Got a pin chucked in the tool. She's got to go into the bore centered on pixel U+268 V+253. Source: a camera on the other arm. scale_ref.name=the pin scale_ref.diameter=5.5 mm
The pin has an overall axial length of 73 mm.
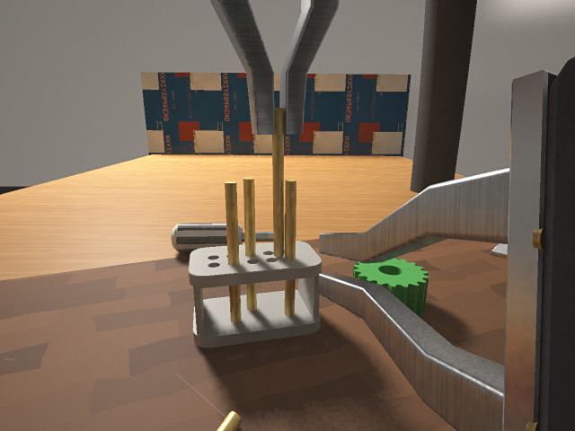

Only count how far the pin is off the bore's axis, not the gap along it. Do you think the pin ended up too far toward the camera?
Yes
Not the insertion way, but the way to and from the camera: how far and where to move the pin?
5.6 mm farther from the camera
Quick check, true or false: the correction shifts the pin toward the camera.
False
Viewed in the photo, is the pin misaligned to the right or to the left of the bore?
Right
